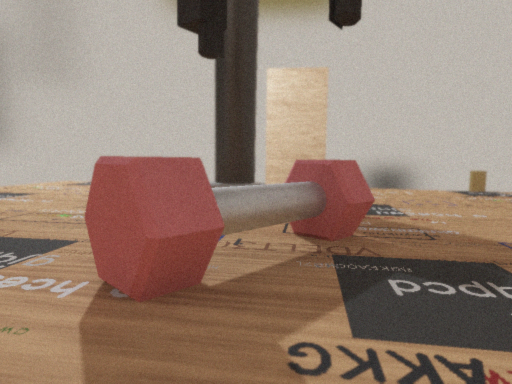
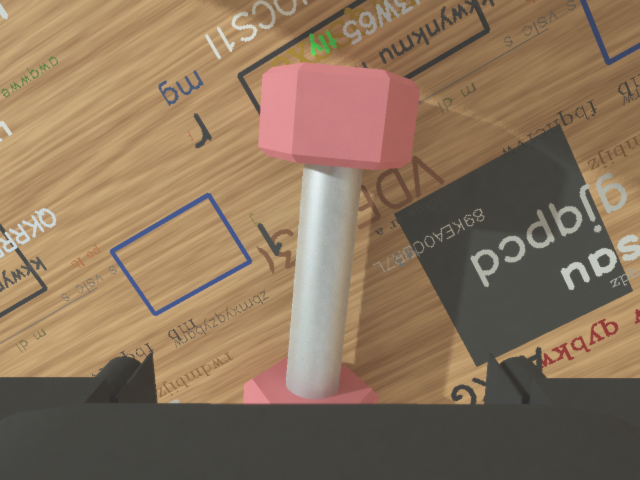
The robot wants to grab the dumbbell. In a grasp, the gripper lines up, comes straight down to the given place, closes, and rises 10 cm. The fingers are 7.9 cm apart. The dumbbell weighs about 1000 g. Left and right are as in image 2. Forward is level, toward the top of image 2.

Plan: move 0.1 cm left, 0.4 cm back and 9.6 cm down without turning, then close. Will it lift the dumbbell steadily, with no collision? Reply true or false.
true

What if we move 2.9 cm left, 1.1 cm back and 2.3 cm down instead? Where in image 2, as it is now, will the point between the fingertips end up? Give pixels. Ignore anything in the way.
[221, 372]

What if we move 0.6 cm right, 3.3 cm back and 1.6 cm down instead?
[341, 452]

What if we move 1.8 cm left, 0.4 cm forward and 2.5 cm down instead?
[257, 321]

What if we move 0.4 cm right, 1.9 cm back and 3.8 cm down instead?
[335, 370]
